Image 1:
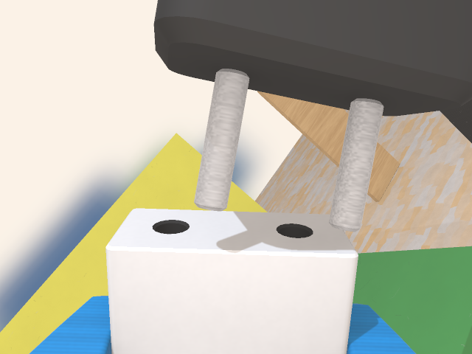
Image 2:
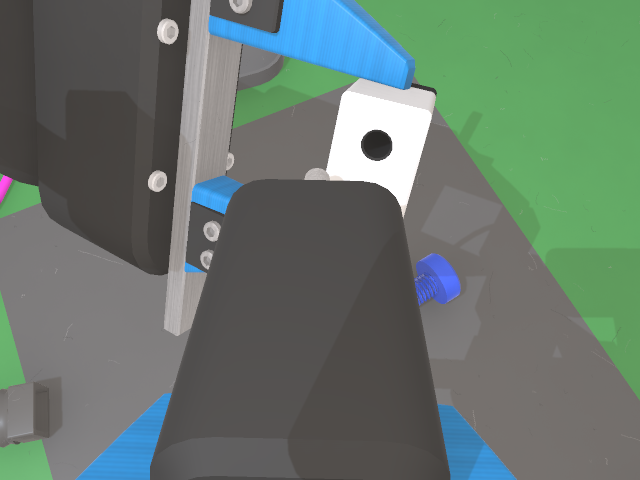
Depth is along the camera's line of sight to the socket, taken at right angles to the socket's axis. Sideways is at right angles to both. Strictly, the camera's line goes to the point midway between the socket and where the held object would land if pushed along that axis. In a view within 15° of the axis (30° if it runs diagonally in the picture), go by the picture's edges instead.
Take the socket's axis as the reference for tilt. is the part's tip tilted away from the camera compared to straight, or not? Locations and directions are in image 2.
no

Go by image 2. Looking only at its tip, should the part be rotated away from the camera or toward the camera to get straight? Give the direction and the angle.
Away from the camera, 5°

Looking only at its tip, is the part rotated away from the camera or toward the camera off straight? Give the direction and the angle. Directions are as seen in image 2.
Toward the camera, 5°

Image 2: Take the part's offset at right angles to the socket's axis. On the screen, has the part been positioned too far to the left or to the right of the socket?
It has been positioned too far to the left.

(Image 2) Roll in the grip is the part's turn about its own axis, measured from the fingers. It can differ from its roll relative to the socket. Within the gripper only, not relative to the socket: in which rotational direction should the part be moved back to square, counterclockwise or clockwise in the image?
Clockwise

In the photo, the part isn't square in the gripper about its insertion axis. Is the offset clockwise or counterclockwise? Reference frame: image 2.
Counterclockwise

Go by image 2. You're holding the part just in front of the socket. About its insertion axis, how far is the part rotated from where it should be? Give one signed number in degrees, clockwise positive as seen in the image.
-9°

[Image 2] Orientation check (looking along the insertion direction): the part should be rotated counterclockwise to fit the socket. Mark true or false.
False

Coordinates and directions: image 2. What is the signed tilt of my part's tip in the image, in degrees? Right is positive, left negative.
-15°

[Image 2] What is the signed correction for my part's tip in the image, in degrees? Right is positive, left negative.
15°

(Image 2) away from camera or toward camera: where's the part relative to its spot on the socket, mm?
away from camera, 7.7 mm

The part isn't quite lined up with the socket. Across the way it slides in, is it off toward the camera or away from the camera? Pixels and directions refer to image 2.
away
